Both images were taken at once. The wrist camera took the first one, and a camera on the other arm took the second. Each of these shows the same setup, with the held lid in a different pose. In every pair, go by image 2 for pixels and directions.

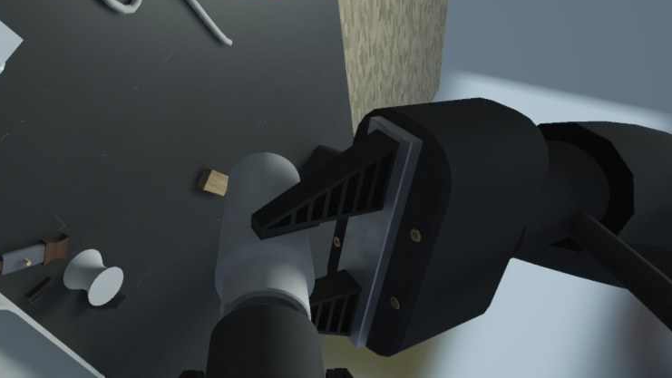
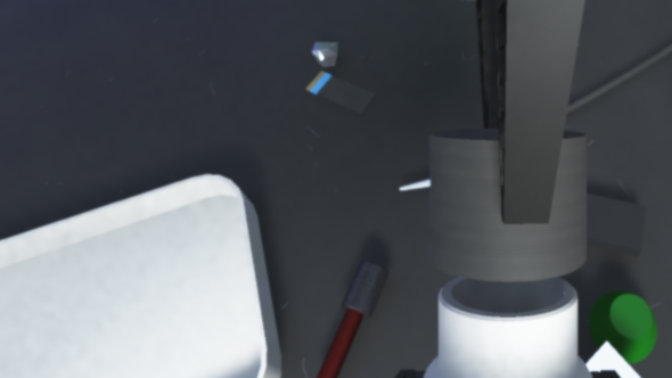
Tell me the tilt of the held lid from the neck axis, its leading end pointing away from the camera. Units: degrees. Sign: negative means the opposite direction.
0.1
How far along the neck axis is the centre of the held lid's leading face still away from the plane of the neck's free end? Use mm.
7 mm

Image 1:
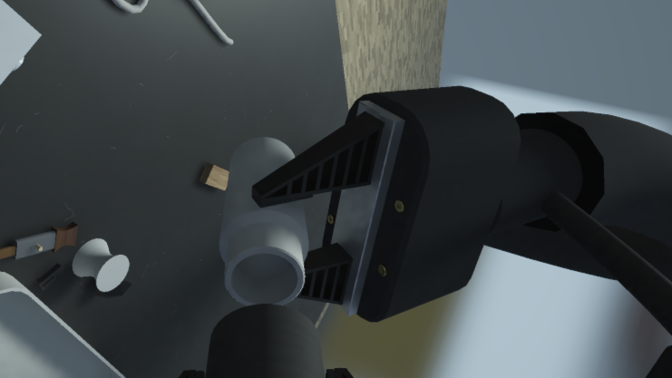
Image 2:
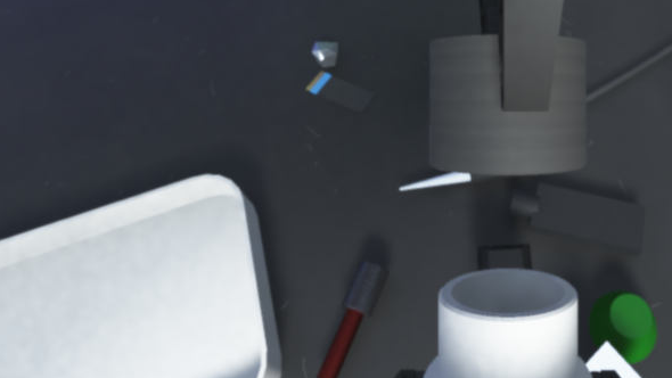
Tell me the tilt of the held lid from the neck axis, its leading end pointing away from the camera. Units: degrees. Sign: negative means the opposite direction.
0.0
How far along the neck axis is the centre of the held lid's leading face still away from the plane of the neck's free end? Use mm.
27 mm

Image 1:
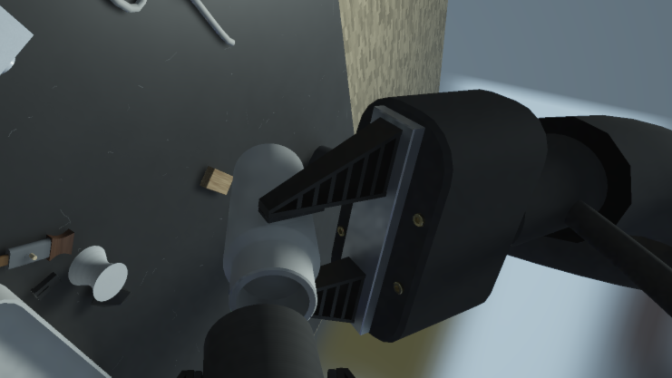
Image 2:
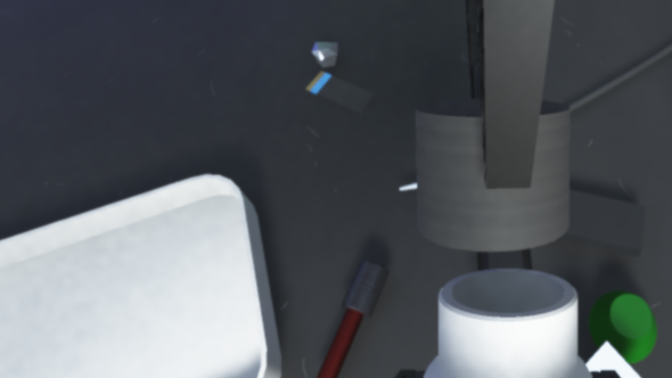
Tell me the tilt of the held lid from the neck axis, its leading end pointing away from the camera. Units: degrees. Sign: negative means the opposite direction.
5.4
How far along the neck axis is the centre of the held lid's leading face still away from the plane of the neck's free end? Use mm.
13 mm

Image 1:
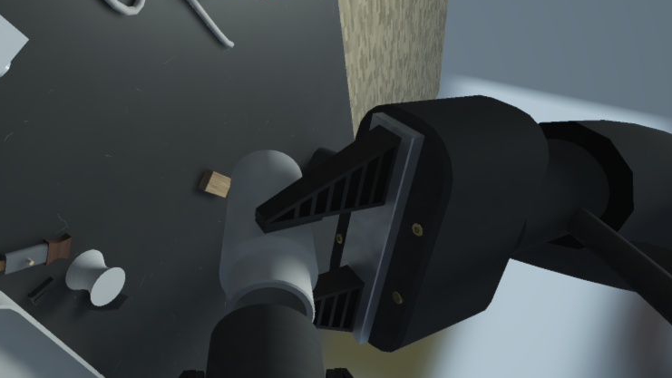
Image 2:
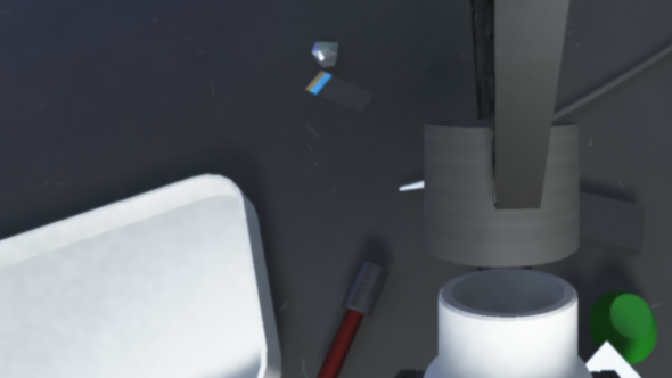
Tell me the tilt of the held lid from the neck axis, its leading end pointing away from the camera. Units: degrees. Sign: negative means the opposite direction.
0.0
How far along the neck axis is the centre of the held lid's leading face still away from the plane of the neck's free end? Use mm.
10 mm

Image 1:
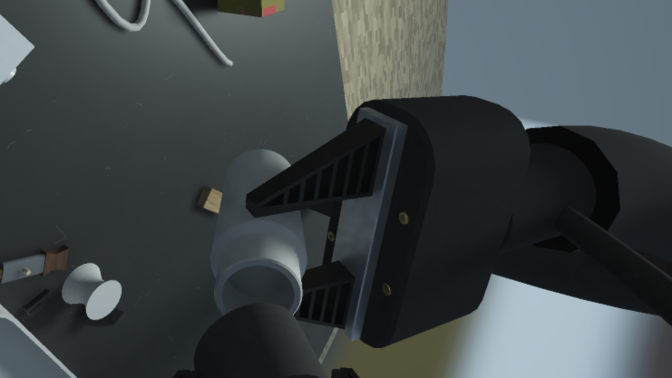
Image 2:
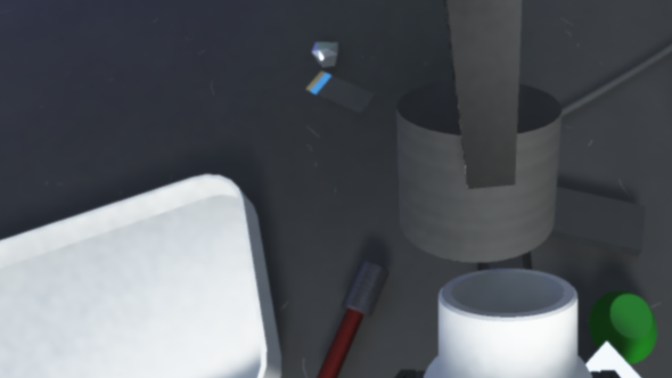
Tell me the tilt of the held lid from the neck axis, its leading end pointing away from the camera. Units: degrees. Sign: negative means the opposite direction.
18.8
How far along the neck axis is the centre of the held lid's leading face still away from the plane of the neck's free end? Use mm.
15 mm

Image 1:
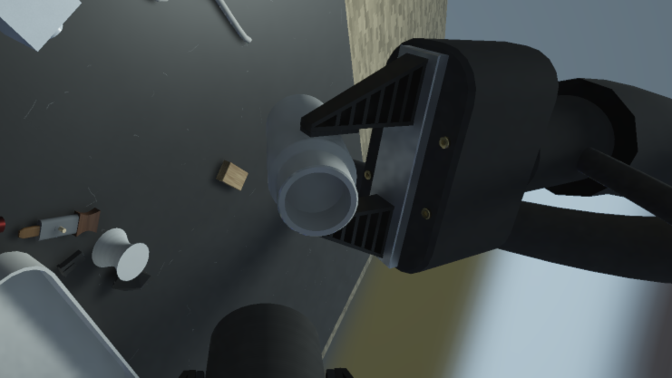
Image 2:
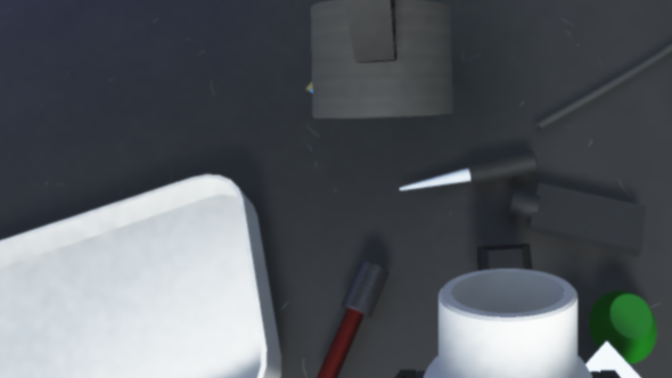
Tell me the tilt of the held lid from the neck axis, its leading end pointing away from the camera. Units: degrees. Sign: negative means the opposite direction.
0.0
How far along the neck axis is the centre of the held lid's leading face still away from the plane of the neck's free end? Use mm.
37 mm
